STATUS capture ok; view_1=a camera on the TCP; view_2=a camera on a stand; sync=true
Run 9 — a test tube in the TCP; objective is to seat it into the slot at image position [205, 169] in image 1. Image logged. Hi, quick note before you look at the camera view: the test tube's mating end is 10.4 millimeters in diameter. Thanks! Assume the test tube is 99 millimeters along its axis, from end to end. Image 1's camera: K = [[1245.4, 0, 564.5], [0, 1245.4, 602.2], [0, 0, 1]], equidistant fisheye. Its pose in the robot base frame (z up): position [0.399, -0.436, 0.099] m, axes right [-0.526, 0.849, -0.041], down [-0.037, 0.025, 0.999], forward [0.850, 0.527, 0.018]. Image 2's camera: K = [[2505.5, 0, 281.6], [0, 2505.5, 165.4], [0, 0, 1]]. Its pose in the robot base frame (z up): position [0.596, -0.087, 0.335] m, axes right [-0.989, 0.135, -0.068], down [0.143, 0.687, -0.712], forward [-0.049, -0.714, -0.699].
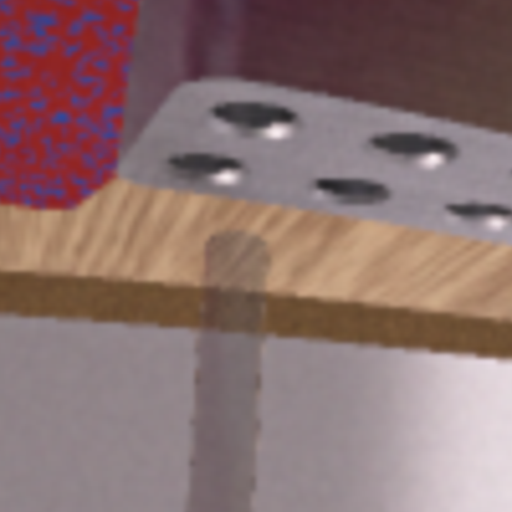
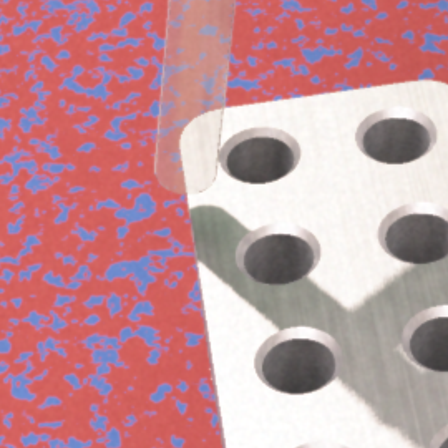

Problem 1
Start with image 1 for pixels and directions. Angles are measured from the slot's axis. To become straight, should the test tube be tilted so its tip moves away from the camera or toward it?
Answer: It should be tilted so its tip moves toward the camera.

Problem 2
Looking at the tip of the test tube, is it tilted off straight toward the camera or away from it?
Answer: Away

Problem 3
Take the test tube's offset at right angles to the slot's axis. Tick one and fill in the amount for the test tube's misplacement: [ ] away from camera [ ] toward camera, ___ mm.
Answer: Away from camera, 15.3 mm

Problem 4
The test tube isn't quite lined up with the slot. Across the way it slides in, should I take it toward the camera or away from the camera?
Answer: toward

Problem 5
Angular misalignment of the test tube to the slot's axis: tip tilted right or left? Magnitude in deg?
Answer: 0 deg

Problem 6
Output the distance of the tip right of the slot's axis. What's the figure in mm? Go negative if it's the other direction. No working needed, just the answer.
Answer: 6.3

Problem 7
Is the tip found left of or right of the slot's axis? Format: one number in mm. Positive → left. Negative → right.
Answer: -6.3
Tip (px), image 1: (238, 243)
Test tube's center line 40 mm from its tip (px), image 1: (222, 480)
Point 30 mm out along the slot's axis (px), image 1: (188, 362)
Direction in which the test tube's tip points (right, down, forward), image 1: [-0.01, -0.99, 0.15]
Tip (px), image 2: (185, 176)
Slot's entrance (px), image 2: (259, 155)
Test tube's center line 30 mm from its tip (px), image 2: (199, 31)
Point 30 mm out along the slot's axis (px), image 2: (246, 22)
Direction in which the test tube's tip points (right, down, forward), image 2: [-0.10, 0.76, 0.65]
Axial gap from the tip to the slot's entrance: 7.4 mm
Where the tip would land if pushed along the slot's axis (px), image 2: (189, 207)
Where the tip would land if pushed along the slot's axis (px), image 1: (242, 200)

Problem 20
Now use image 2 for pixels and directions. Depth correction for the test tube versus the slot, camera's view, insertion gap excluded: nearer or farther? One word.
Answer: farther

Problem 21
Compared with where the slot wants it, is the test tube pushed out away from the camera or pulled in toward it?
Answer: Pulled in

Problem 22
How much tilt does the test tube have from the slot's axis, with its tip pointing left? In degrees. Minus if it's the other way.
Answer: 10
